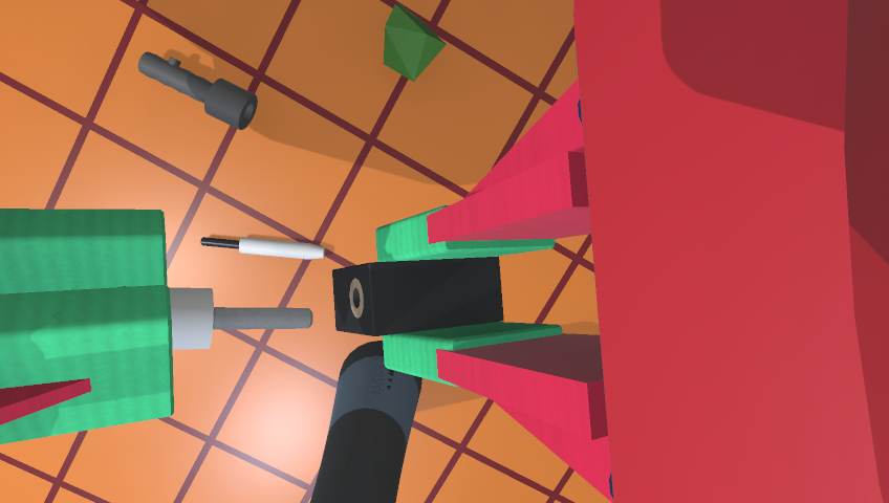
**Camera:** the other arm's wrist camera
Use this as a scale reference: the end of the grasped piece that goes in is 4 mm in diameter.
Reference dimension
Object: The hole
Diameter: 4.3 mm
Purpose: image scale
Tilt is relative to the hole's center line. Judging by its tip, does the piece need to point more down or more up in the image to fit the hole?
up

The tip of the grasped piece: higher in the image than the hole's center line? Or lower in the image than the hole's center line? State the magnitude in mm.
Lower, 3.2 mm

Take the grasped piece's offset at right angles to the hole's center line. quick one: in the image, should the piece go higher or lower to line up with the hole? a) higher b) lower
a
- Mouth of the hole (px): (356, 298)
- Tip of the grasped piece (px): (311, 318)
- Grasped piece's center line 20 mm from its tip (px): (197, 318)
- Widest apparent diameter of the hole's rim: 21 px
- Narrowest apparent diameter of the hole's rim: 7 px
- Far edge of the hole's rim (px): (353, 298)
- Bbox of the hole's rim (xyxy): [353, 287, 360, 308]
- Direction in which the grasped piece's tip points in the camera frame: [0.87, 0.05, 0.49]
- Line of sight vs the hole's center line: 71 deg
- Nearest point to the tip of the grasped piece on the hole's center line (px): (309, 301)
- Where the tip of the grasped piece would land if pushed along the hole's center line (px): (357, 313)
